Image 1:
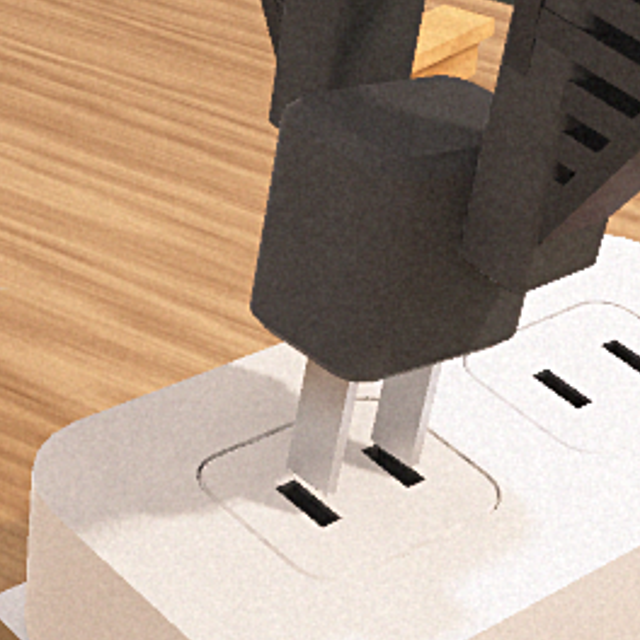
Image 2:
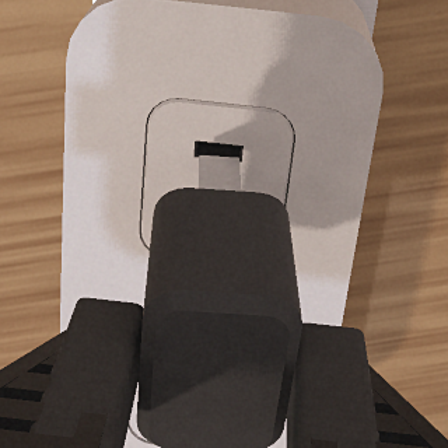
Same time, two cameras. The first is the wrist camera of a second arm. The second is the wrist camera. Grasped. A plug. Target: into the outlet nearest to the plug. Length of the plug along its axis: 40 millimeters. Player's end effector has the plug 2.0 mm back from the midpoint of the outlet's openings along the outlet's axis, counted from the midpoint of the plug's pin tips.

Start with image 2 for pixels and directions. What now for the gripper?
Swing the plug's rear end 5° left and 6° to the near side, pivoting on its tip. Then slide it straight in.
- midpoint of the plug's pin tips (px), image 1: (352, 468)
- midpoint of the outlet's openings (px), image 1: (351, 483)
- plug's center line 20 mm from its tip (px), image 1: (388, 302)
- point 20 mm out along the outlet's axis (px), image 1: (382, 332)
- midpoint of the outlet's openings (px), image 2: (214, 186)
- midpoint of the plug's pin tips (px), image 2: (215, 192)
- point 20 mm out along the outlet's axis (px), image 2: (205, 252)
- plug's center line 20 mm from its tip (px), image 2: (215, 274)
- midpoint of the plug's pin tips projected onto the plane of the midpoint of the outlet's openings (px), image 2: (216, 186)
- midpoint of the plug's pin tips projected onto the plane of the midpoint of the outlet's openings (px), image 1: (349, 482)
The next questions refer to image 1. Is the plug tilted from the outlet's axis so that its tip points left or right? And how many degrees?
1° left
